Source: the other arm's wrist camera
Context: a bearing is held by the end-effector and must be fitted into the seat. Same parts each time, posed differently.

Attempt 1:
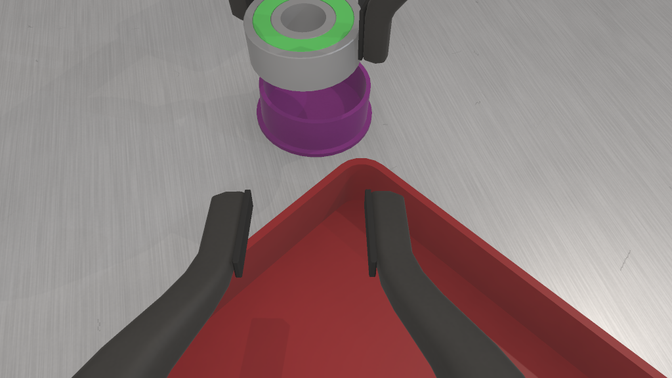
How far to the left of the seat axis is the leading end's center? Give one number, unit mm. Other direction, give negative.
3.5
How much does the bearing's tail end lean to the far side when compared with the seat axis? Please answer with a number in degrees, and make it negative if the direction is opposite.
-1
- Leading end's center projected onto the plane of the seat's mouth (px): (305, 89)
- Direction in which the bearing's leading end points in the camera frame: [0.00, 0.56, 0.83]

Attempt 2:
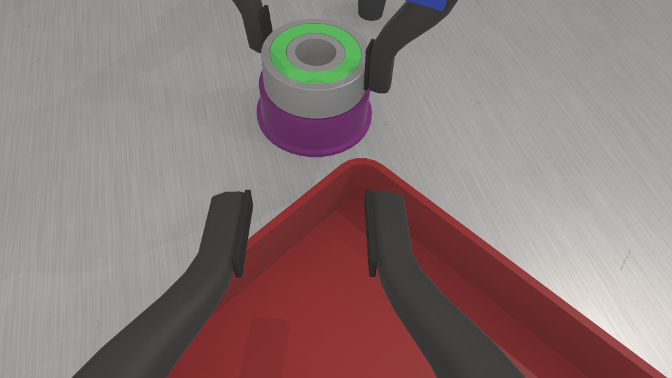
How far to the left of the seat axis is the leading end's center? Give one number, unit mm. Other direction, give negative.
0.0
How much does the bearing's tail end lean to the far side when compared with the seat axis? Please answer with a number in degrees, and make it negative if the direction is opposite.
0
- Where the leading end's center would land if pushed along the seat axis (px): (315, 81)
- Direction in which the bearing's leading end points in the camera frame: [-0.05, 0.58, 0.82]

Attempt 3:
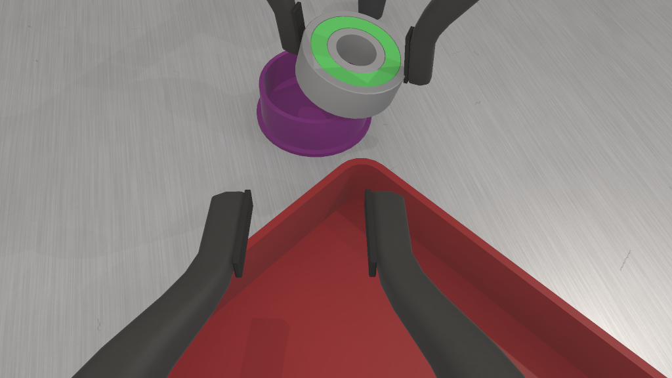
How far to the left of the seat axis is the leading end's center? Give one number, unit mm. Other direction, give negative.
-11.5
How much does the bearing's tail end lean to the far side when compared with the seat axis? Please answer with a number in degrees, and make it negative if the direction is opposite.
-5
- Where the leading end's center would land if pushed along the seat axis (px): (345, 84)
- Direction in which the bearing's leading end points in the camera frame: [-0.24, 0.48, 0.84]

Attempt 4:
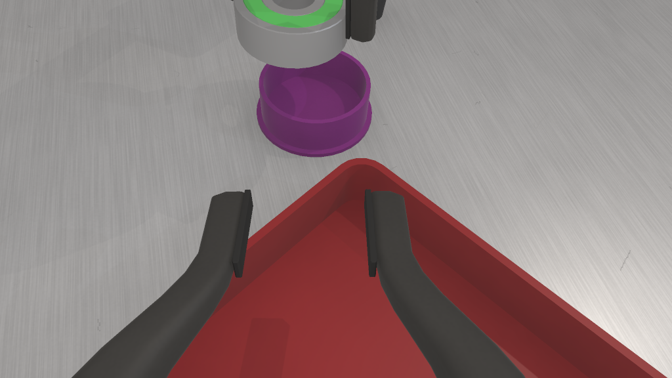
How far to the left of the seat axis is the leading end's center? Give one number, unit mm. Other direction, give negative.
7.9
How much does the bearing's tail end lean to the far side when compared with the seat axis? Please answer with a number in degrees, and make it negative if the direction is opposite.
0
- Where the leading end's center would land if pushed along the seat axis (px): (294, 75)
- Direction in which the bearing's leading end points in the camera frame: [-0.08, 0.57, 0.82]

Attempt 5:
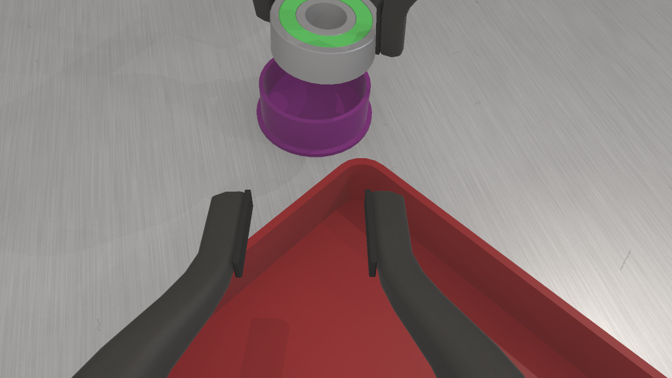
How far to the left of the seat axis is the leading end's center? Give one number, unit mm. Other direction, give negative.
-2.7
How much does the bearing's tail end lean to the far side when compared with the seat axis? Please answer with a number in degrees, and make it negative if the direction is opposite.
-1
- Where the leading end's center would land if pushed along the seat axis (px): (322, 69)
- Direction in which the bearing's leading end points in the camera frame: [-0.09, 0.56, 0.82]

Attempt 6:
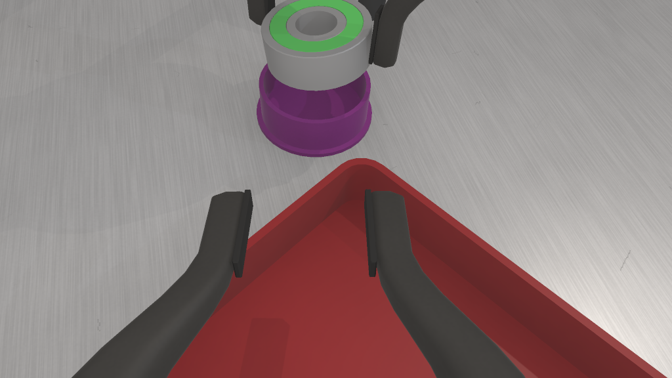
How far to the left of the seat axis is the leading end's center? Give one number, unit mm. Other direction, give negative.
-1.4
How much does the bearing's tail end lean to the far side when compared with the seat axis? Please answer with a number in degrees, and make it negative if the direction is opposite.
3
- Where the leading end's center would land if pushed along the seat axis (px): (318, 75)
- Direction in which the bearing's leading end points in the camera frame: [0.06, 0.62, 0.78]

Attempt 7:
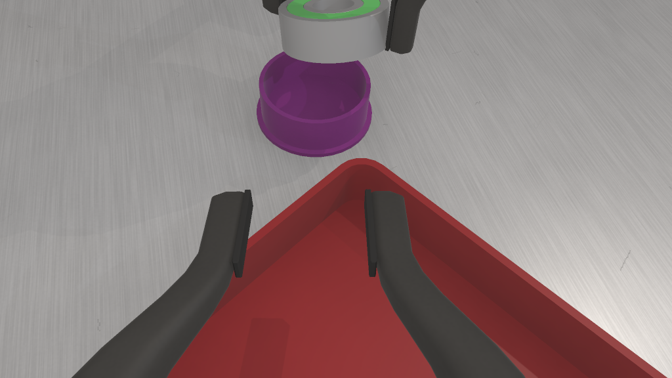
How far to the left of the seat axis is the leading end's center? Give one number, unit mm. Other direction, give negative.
-6.9
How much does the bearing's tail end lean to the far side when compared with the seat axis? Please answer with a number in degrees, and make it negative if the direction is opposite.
19
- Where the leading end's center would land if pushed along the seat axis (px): (333, 71)
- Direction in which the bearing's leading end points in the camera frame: [0.05, 0.81, 0.58]

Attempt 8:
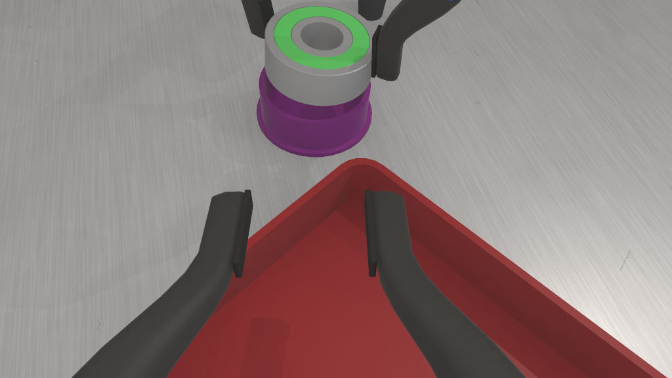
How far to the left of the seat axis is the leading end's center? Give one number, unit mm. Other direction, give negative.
-1.2
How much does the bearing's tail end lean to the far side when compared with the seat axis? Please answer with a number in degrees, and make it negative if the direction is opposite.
0
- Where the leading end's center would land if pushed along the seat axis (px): (318, 85)
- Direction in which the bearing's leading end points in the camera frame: [-0.11, 0.57, 0.82]
